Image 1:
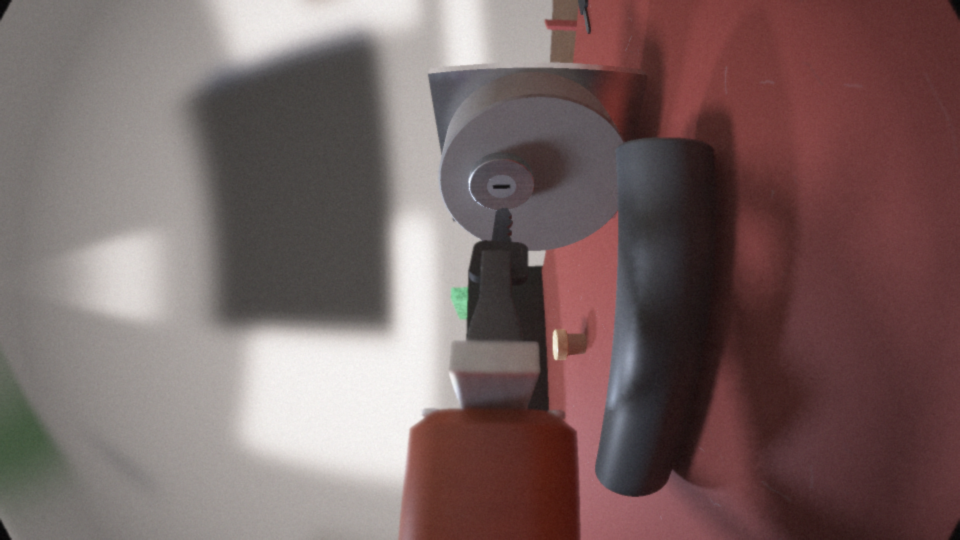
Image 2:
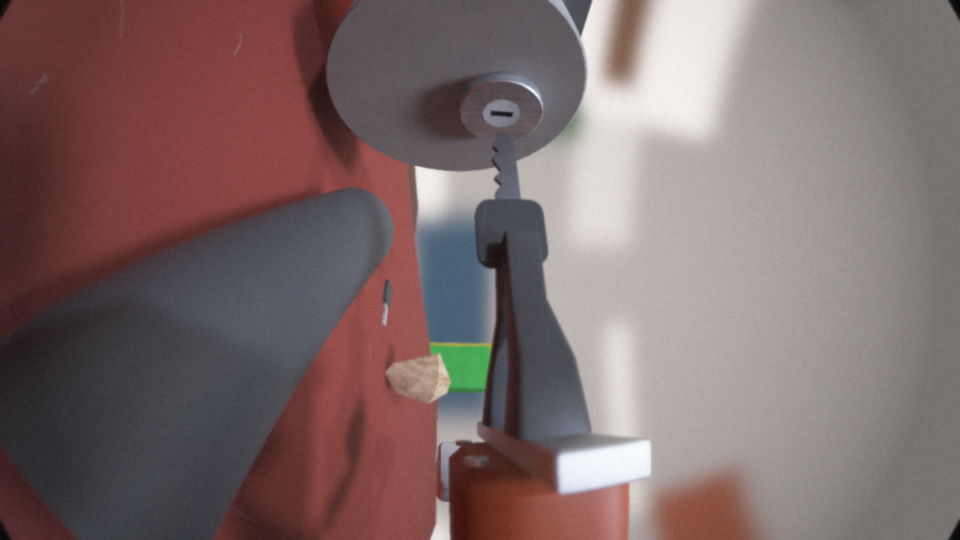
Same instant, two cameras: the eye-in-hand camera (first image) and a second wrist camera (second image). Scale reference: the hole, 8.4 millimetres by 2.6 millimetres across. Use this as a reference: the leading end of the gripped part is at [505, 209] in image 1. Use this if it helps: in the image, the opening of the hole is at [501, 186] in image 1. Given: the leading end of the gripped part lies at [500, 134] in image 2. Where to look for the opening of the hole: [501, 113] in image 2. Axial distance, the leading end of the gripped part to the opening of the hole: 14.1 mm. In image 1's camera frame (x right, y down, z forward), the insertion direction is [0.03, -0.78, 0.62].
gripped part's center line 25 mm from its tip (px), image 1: [501, 243]
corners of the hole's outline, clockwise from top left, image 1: [492, 184], [510, 184], [510, 188], [492, 189]
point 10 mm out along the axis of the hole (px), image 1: [501, 199]
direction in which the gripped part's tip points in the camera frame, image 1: [0.11, -0.67, 0.74]
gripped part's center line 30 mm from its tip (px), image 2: [509, 213]
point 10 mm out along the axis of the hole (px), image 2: [502, 131]
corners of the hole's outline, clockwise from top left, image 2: [490, 110], [513, 112], [512, 117], [490, 115]
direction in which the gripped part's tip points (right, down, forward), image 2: [-0.06, -0.97, 0.23]
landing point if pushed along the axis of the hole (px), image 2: [499, 108]
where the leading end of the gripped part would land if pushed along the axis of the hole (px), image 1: [504, 190]
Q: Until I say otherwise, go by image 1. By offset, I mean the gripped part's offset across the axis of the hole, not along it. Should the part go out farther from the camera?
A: No
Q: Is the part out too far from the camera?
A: Yes
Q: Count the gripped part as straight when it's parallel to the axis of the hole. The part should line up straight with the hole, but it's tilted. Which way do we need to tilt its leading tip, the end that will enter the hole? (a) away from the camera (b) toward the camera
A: b
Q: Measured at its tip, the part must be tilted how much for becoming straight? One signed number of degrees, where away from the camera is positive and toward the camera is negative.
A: -10°
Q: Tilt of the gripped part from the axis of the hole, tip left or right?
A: right
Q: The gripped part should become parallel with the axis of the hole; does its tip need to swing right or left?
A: left
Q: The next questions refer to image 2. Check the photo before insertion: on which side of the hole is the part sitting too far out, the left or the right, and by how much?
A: The left, 1 mm
